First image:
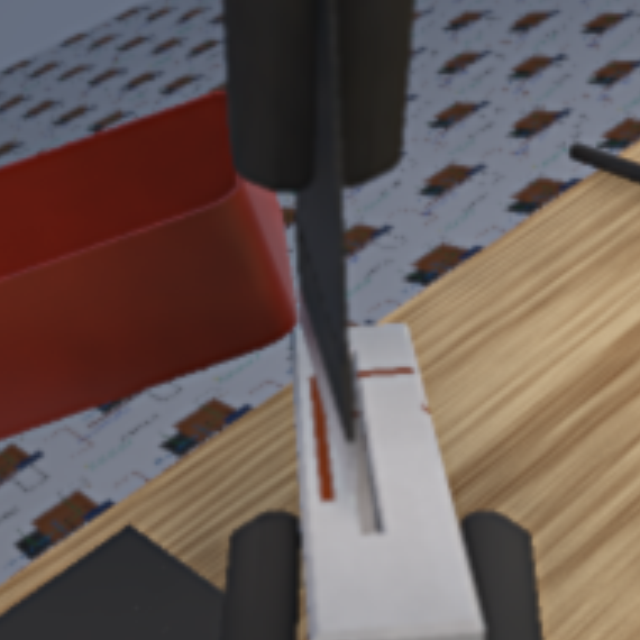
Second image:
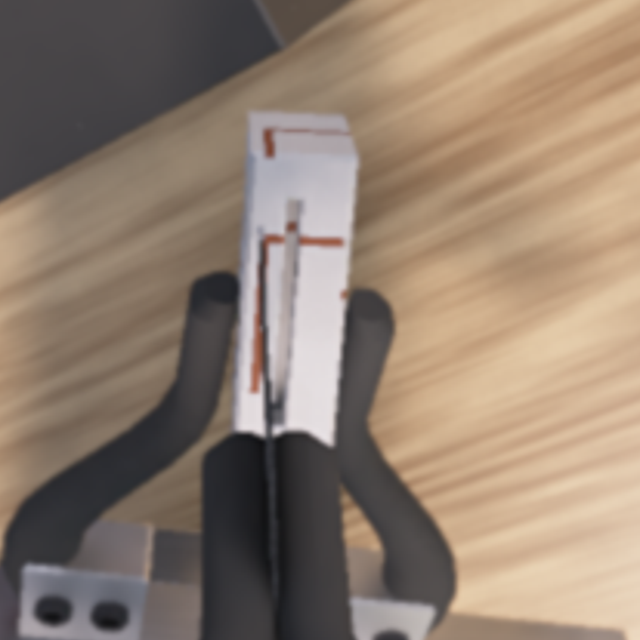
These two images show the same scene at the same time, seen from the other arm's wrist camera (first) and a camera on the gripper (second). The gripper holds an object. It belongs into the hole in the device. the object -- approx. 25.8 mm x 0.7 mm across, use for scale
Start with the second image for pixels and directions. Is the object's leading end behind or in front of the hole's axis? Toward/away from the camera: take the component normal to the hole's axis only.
behind

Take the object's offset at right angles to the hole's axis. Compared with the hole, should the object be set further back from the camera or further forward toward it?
Further forward

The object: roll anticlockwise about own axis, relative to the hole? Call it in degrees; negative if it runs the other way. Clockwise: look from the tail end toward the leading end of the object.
5

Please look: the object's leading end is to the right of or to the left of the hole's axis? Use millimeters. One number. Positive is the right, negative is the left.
-2

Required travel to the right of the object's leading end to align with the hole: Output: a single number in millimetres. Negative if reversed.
2

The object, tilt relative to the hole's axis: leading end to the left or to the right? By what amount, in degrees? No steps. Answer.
0°

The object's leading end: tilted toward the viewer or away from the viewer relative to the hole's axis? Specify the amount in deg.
0°

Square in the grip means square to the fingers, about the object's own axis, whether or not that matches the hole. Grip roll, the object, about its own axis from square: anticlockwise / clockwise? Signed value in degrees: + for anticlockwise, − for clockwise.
0

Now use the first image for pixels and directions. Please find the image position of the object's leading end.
[325, 397]

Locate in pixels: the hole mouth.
[356, 429]

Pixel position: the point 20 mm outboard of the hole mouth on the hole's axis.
[347, 195]

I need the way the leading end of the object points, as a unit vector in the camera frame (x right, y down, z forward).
[0.03, 0.92, 0.40]

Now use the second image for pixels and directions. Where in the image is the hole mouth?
[286, 317]

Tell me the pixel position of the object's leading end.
[264, 341]

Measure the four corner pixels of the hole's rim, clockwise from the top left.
[287, 199], [301, 200], [285, 427], [271, 426]

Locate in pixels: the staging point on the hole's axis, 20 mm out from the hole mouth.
[294, 411]

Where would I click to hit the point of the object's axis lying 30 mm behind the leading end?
[272, 509]

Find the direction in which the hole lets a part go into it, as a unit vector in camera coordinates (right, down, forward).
[0.01, -0.31, 0.95]

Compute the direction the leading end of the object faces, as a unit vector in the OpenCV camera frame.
[0.01, -0.31, 0.95]

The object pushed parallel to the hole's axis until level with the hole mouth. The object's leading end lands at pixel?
[263, 325]

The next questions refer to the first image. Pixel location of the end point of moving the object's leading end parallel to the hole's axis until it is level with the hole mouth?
[327, 439]
